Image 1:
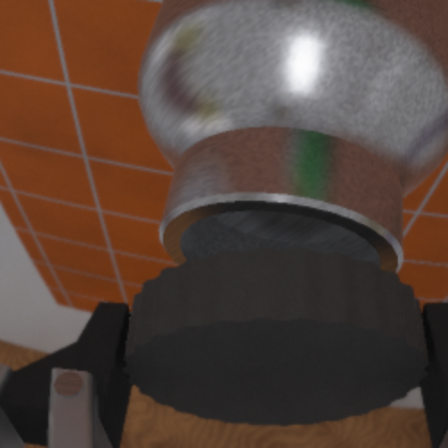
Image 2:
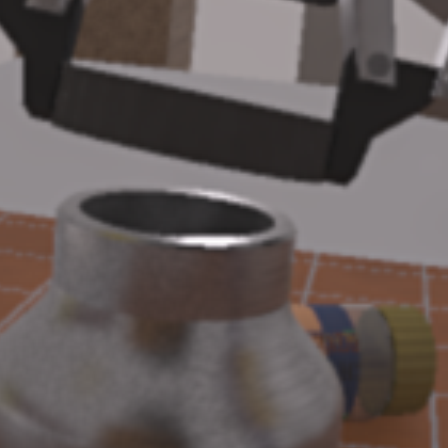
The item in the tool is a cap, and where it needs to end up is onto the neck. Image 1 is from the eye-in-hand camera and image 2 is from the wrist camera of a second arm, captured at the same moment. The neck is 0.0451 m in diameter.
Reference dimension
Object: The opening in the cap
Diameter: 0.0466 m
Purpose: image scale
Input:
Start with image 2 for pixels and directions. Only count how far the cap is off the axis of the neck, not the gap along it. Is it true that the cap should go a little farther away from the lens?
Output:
Yes
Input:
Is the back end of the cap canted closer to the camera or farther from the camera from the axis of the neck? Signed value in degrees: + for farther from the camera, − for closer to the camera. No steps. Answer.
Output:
8
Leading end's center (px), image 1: (275, 325)
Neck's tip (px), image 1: (279, 260)
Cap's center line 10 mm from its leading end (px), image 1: (275, 376)
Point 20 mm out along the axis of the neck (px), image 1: (265, 364)
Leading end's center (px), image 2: (186, 153)
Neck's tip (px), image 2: (177, 212)
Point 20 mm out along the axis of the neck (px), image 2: (186, 107)
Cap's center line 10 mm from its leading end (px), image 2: (198, 100)
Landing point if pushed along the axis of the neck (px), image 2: (181, 216)
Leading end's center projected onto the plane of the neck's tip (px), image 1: (283, 266)
